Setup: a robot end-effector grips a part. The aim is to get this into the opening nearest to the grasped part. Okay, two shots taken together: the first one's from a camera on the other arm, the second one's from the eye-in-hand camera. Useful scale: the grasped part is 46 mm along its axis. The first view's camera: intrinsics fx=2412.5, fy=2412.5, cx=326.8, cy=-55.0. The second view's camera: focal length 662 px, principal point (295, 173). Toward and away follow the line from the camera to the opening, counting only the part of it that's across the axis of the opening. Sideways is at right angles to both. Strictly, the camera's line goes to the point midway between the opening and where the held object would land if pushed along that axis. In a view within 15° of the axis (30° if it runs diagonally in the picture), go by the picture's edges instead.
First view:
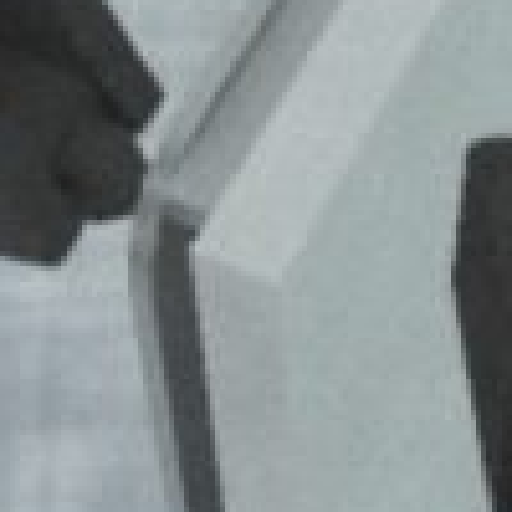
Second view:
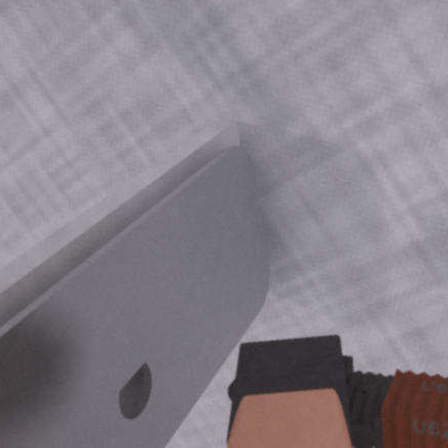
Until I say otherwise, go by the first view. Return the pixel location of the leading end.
(144, 193)
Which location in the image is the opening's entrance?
(331, 240)
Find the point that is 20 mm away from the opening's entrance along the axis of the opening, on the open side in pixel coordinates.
(150, 167)
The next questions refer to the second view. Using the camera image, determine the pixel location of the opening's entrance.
(136, 390)
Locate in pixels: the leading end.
(232, 387)
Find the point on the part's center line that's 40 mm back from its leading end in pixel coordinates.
(424, 416)
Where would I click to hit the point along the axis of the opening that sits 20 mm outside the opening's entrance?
(218, 403)
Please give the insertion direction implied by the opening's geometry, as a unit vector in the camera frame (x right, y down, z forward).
[-0.93, -0.02, 0.36]
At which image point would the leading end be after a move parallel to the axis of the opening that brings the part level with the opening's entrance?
(147, 374)
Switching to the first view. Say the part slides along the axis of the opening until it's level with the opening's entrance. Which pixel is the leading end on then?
(331, 269)
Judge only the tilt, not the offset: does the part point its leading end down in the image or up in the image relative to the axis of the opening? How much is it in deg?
0°
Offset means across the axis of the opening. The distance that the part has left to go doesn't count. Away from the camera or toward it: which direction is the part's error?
Away from the camera.
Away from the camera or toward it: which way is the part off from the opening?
away
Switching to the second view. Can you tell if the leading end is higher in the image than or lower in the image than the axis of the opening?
Higher
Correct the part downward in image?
Yes
